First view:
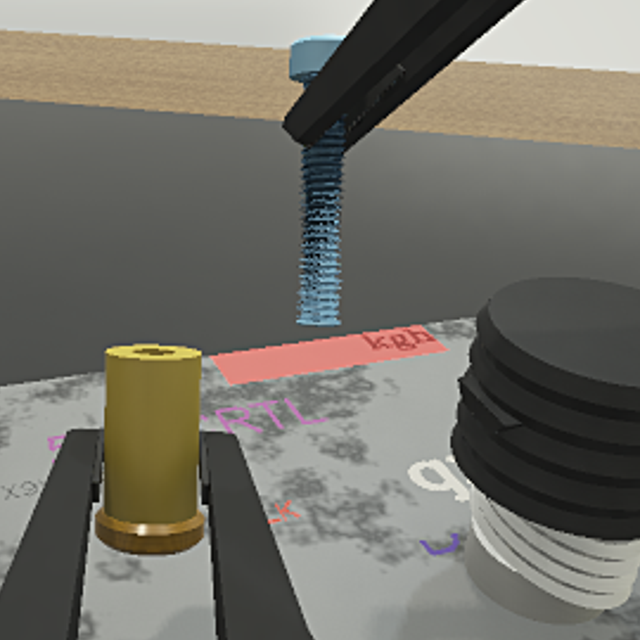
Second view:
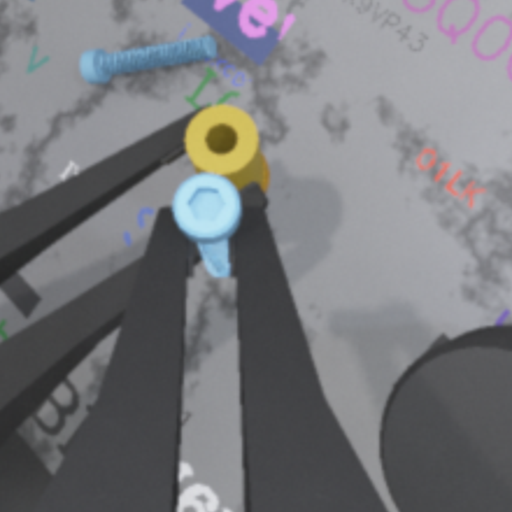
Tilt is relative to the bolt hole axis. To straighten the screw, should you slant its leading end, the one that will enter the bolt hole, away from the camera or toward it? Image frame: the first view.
away
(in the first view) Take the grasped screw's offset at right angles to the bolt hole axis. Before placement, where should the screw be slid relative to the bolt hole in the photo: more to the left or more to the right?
It should be slid more to the left.
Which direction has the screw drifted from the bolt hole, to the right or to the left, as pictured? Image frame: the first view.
It has drifted to the right.
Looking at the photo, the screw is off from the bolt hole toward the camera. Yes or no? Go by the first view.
Yes
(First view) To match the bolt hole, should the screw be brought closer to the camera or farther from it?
Farther
